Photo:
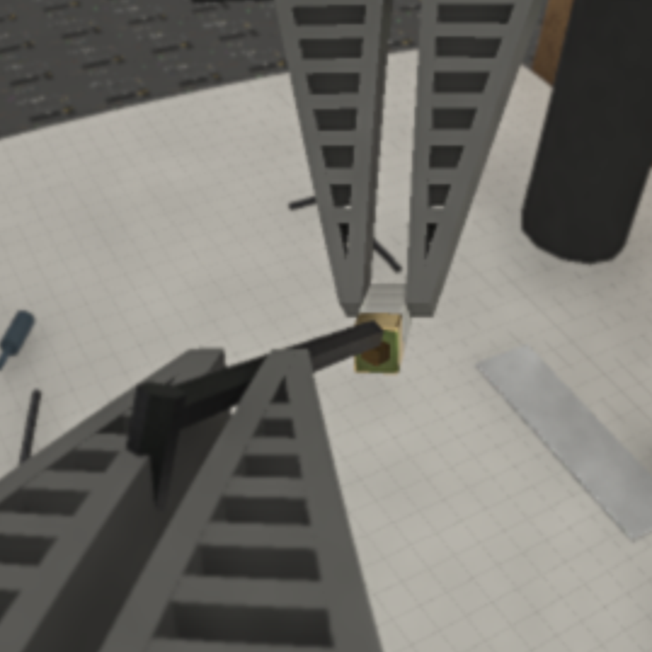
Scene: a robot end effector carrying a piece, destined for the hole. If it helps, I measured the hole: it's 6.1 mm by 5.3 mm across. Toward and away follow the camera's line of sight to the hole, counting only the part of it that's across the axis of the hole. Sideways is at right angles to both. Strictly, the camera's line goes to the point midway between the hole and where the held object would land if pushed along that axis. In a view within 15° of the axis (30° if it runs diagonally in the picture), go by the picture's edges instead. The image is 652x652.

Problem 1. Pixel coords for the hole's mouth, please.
[375, 351]
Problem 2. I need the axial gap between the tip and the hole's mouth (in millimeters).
3.3 mm
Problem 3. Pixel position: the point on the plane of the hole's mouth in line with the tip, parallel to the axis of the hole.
[373, 327]
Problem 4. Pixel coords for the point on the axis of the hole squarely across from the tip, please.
[373, 359]
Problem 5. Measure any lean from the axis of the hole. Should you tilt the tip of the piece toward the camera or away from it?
toward
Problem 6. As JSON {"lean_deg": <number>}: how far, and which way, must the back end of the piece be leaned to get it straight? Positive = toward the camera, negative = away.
{"lean_deg": -13}
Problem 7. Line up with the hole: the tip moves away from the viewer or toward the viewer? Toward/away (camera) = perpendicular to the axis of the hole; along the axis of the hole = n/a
away
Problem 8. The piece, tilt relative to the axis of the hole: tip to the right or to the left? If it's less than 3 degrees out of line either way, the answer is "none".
right
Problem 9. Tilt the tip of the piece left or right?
Left
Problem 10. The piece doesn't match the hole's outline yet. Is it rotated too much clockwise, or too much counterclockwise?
It's rotated too much clockwise.
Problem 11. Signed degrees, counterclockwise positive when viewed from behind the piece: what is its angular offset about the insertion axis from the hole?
-14
